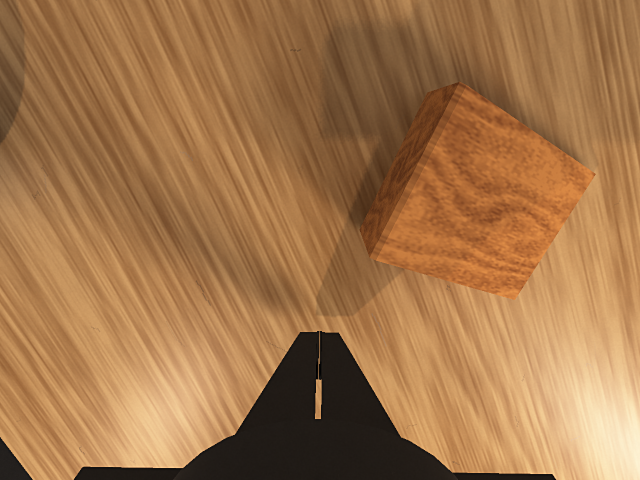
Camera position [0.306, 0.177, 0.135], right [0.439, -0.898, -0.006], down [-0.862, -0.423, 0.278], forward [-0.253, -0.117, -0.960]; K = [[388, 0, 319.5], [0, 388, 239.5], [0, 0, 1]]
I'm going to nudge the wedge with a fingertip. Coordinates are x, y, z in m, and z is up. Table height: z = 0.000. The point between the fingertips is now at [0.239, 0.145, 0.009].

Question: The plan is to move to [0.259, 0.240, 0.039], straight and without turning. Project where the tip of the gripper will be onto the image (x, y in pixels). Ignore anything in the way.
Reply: [11, 186]

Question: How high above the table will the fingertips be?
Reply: 0.039 m

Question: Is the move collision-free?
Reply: Yes.

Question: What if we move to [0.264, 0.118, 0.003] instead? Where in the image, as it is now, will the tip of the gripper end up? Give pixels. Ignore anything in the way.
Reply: [416, 305]

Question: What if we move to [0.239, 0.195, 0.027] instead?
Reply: [173, 306]

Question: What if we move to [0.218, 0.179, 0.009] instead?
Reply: [211, 346]

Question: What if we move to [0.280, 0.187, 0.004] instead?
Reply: [260, 185]
